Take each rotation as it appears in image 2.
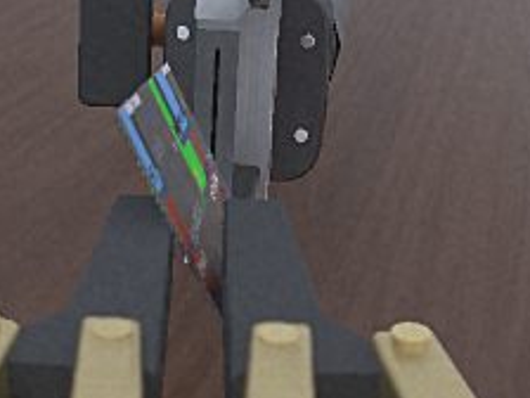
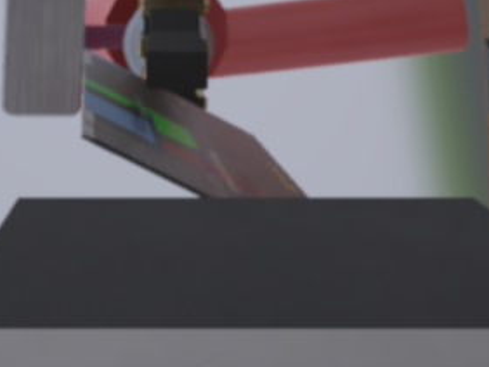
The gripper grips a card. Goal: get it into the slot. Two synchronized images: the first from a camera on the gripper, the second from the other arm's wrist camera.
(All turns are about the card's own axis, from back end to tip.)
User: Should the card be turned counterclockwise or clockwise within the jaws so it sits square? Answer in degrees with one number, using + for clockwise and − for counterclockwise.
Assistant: -27.5

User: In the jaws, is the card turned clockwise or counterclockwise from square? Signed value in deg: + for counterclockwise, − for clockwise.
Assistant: -27.5
